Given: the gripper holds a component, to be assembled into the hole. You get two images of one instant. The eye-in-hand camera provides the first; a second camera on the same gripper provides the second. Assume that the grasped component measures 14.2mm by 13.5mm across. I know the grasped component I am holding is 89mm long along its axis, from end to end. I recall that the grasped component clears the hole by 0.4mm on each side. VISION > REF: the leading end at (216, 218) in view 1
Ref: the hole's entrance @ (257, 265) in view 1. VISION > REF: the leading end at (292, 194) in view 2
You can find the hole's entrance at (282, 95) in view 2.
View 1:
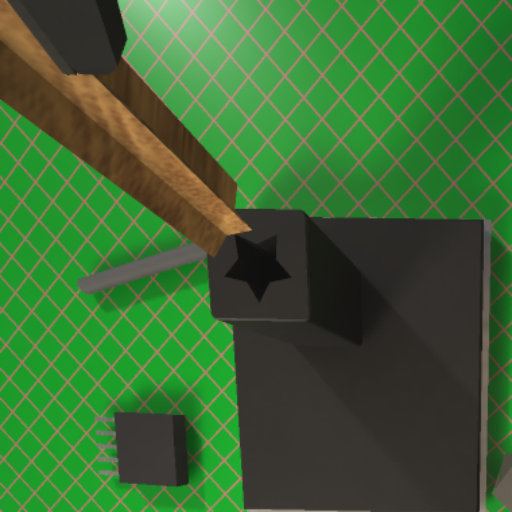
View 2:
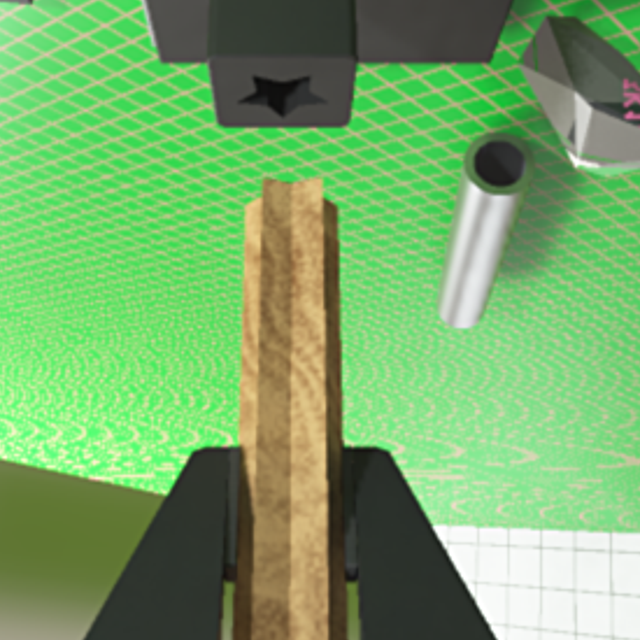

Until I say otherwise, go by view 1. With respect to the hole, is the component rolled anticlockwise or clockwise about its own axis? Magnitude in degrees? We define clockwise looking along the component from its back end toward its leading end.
0°
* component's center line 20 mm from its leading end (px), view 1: (135, 147)
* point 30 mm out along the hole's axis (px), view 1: (168, 210)
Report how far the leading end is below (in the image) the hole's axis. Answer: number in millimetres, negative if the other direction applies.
-2.9
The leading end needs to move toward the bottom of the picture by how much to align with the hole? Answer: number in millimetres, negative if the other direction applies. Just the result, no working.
2.9
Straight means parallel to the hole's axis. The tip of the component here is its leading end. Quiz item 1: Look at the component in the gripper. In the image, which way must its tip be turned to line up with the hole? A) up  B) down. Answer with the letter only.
A
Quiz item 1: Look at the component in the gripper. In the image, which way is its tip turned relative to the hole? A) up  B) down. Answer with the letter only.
B
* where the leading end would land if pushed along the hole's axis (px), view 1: (263, 251)
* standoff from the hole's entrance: 18.8 mm
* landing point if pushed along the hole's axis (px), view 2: (292, 86)
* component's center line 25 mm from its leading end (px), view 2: (291, 351)
